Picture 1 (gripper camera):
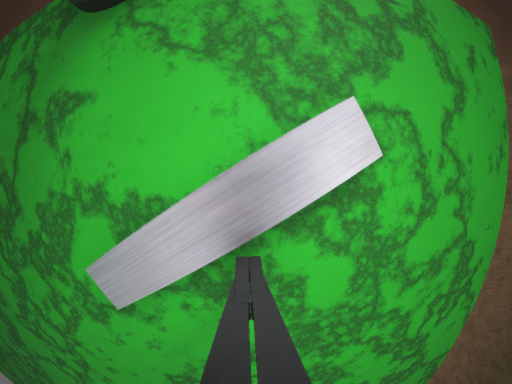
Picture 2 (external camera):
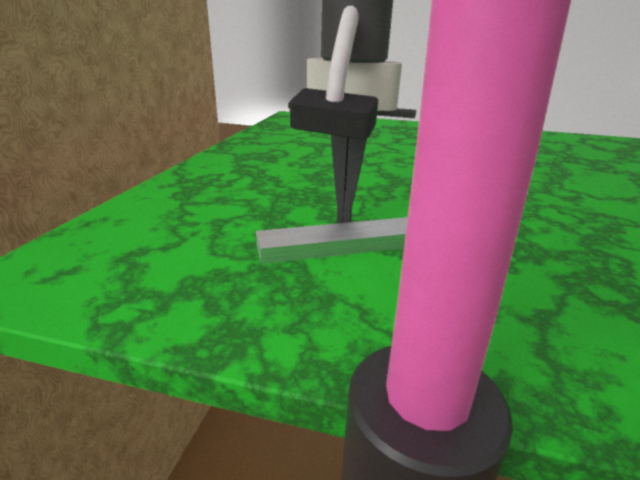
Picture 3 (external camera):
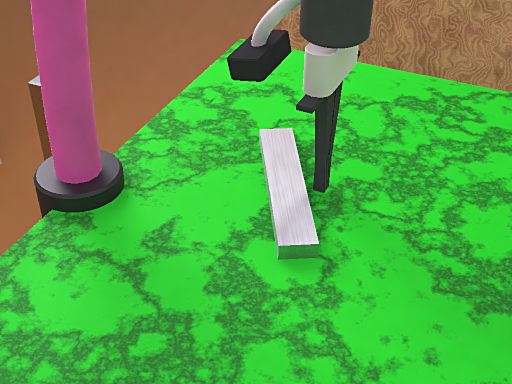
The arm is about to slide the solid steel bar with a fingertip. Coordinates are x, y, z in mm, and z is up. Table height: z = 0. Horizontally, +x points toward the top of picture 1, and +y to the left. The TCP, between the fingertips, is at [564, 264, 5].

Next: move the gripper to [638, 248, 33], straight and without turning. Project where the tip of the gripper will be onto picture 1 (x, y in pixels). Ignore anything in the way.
[288, 135]

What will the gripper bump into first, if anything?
The solid steel bar

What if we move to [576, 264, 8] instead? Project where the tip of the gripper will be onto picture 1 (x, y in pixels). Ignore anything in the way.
[248, 248]

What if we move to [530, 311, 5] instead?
[182, 304]

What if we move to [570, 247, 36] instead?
[286, 282]

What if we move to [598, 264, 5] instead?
[248, 210]

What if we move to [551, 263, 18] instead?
[250, 293]
